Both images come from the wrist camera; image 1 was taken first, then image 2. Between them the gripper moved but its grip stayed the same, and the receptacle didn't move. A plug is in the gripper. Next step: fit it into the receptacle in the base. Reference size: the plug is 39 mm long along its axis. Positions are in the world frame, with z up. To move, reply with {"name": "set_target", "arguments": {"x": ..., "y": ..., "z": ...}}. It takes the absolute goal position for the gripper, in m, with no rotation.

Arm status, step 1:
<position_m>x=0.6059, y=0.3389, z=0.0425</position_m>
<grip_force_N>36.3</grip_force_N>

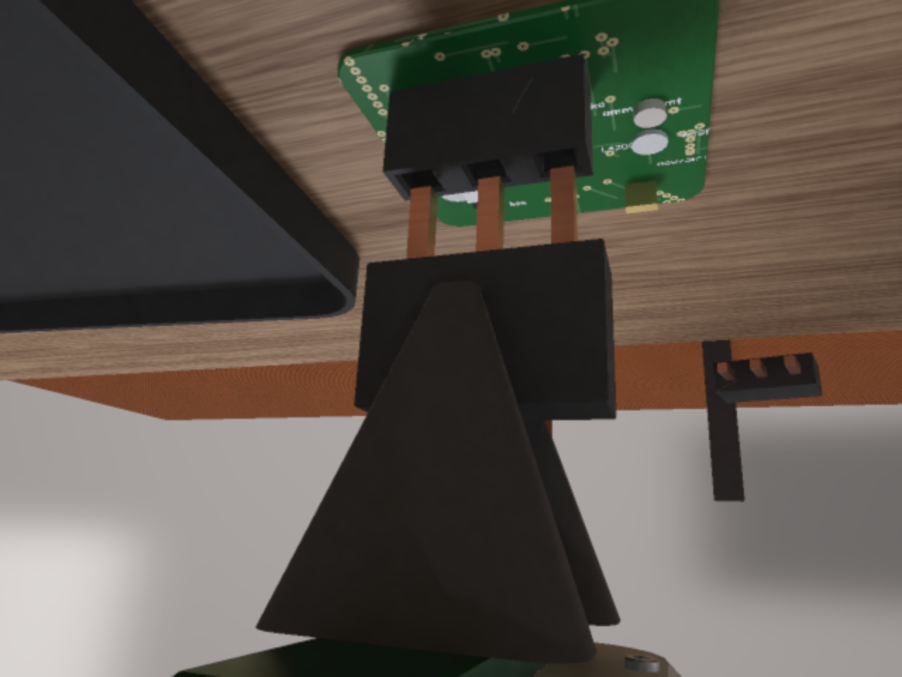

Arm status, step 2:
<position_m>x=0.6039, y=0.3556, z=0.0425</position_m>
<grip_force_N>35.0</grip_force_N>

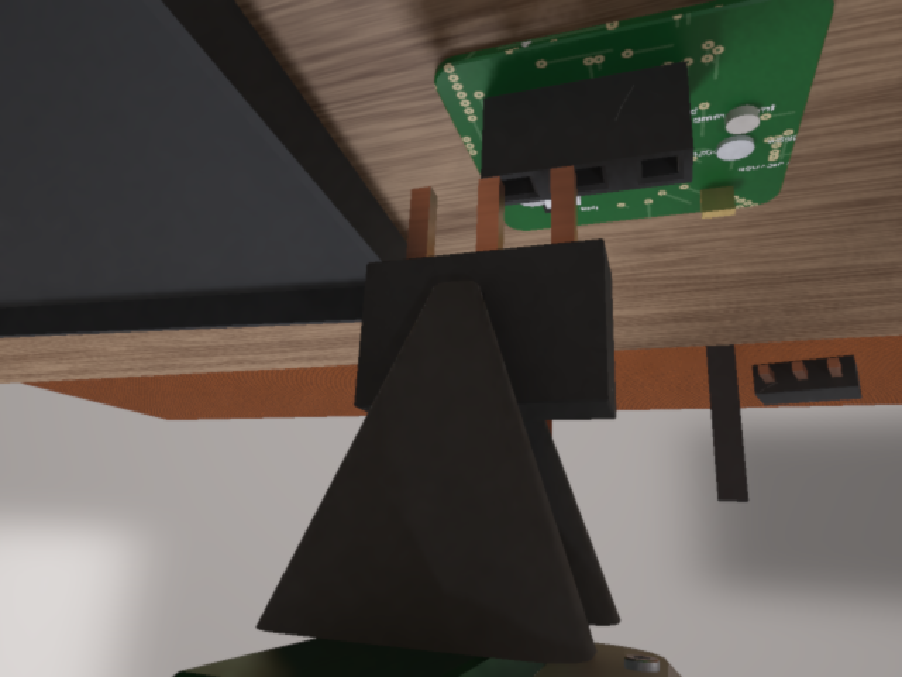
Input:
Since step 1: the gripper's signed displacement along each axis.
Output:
x=-0.0020, y=0.0167, z=0.0000
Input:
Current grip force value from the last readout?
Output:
35.0 N
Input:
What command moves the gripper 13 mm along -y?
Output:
{"name": "set_target", "arguments": {"x": 0.6039, "y": 0.3426, "z": 0.0425}}
